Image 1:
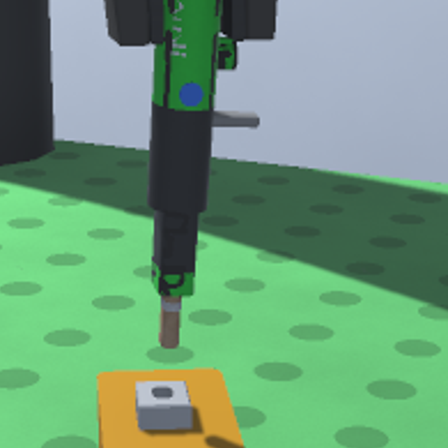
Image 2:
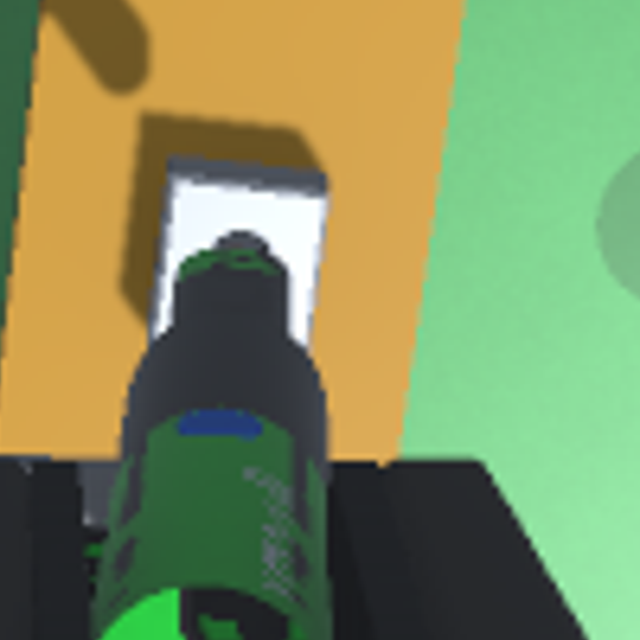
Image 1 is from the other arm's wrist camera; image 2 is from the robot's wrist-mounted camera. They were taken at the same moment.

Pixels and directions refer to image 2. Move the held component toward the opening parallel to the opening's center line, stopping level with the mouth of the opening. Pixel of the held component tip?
[229, 238]
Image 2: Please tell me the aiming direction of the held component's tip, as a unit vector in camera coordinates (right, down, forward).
[0.08, -0.25, 0.97]
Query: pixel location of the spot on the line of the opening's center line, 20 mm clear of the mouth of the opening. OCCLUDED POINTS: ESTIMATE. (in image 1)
[162, 294]
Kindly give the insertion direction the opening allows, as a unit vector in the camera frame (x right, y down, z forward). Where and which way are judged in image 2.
[0.03, -0.28, 0.96]
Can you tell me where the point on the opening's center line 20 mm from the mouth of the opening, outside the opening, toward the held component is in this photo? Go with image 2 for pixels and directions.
[251, 372]
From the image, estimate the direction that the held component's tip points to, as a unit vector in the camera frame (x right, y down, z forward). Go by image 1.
[-0.09, 0.89, 0.46]
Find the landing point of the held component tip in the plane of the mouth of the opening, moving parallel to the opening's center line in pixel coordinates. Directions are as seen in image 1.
[168, 397]
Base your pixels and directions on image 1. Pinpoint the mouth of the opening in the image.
[162, 392]
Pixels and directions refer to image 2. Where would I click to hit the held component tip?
[235, 288]
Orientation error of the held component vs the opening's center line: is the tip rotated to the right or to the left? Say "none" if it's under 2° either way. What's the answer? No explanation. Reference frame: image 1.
Left
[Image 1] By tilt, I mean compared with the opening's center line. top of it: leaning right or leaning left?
right
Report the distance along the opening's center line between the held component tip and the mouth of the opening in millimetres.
11.1 mm
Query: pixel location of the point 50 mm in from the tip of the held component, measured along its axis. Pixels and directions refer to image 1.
[185, 74]
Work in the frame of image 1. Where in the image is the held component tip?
[168, 343]
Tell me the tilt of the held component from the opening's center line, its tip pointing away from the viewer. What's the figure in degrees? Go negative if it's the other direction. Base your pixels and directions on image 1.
1
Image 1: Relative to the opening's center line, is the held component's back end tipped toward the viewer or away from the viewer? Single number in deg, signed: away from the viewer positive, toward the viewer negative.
-1
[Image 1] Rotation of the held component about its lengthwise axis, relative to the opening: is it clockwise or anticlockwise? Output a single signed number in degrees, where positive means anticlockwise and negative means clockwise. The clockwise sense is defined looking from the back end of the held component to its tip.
6
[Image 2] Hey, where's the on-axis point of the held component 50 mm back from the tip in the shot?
[216, 555]
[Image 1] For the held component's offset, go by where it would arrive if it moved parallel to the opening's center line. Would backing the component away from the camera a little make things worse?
No
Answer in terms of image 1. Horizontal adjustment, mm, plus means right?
-1.1 mm
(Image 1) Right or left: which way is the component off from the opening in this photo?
It's off to the right.
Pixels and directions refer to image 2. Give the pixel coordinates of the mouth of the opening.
[239, 275]
